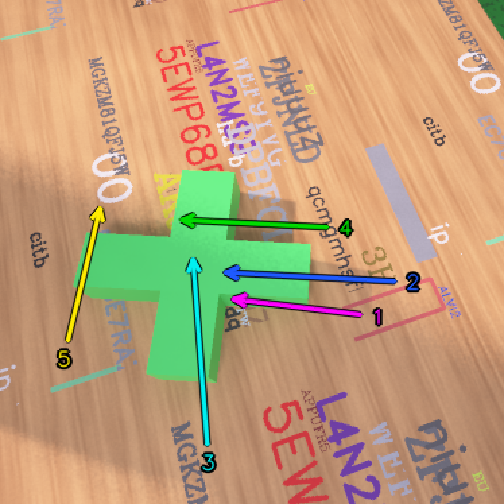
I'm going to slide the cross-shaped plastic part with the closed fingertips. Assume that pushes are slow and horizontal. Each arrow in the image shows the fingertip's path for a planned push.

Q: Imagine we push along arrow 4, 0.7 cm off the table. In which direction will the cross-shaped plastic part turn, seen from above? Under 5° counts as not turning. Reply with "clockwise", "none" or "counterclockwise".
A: counterclockwise

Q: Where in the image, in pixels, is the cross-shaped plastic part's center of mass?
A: (198, 271)

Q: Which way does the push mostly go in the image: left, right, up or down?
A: left

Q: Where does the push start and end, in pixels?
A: From (326, 227) to (182, 220)
